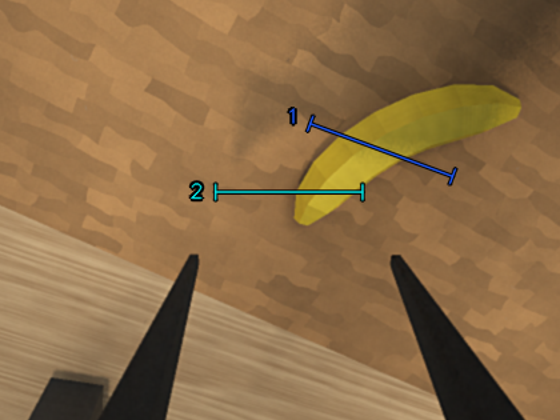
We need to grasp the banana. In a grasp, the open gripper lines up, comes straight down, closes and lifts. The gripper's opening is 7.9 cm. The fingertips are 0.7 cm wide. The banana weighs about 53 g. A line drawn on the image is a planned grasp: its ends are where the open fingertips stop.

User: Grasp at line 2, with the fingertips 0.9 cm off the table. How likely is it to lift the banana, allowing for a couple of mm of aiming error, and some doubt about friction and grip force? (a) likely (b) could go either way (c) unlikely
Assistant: c
